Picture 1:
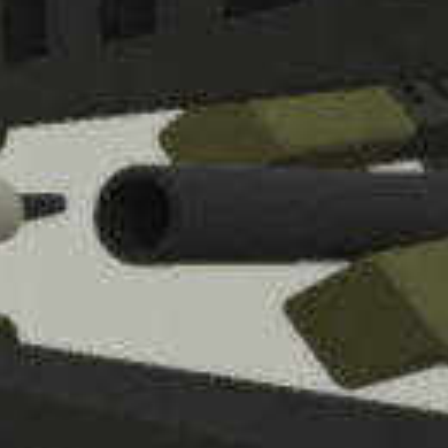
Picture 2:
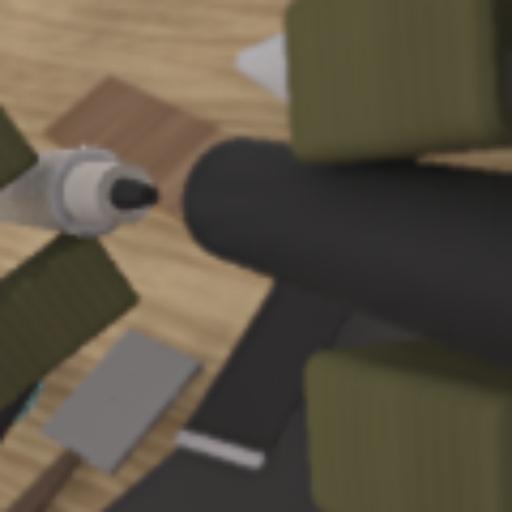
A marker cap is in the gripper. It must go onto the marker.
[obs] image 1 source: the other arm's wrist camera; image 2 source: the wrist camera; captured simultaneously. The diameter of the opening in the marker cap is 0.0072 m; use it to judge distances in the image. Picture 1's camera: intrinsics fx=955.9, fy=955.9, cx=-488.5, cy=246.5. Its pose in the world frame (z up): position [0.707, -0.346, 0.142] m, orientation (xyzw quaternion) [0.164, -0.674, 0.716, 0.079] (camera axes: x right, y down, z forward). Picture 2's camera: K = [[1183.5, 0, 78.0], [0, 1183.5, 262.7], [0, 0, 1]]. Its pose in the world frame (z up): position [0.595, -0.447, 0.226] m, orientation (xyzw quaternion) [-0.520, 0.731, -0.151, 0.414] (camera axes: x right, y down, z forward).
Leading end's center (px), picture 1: [136, 214]
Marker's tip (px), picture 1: [58, 204]
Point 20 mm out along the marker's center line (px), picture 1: [220, 187]
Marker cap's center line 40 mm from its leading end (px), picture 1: [424, 217]
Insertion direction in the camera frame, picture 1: [-0.94, 0.09, -0.32]
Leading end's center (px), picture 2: [238, 199]
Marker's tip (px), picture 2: [150, 195]
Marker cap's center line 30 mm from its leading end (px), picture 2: [479, 260]
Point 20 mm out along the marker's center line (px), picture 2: [244, 200]
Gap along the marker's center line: 12 mm
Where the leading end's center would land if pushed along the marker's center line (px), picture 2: [183, 197]
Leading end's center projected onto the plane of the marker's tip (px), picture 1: [37, 225]
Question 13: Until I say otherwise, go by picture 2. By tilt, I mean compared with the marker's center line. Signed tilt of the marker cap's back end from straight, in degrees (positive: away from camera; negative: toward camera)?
+2°
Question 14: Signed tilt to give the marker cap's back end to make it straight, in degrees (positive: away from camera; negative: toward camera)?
-2°
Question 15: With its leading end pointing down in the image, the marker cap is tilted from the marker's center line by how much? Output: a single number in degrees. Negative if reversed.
-5
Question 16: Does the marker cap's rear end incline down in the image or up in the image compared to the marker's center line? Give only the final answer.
Down
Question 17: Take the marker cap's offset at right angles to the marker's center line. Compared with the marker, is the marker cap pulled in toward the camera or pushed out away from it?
Pushed out
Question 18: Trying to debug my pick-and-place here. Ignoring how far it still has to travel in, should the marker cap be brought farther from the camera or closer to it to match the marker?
Closer
